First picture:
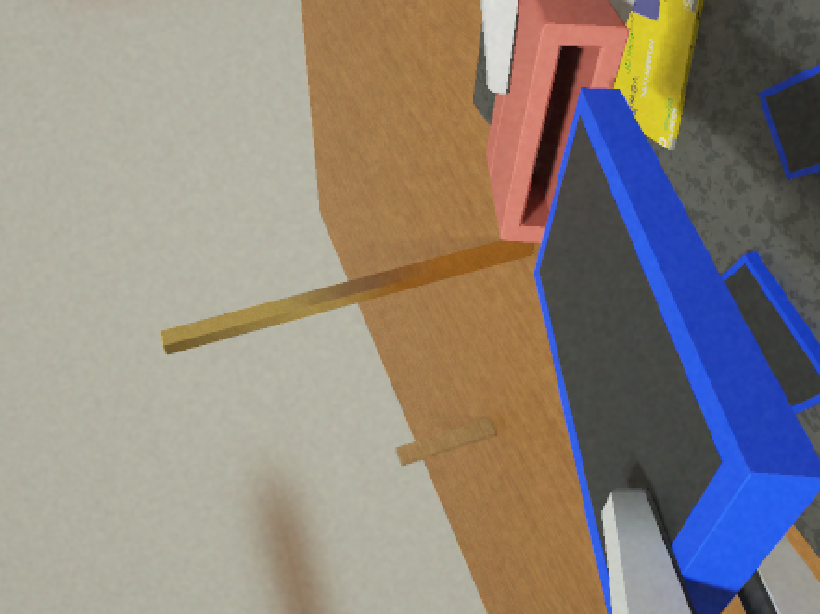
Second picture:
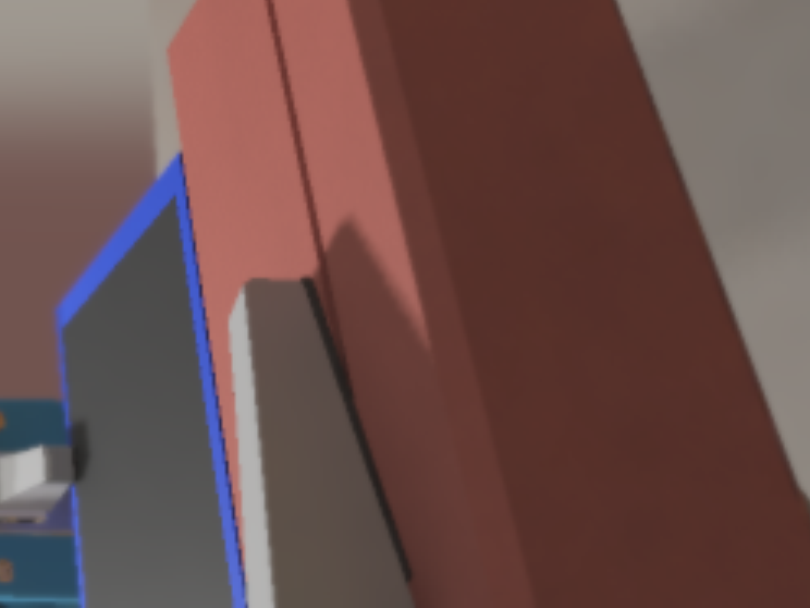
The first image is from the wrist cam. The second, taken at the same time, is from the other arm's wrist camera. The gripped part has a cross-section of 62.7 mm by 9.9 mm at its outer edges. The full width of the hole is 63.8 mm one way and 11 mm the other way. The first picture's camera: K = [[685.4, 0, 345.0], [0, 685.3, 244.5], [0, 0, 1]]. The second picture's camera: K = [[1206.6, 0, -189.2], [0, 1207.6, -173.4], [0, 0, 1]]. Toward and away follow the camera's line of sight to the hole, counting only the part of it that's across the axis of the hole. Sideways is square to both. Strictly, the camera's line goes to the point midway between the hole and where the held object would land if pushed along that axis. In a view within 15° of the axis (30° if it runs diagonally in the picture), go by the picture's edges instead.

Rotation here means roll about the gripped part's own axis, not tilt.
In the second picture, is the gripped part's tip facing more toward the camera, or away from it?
toward
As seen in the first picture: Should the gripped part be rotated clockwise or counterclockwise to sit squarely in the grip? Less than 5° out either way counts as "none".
none
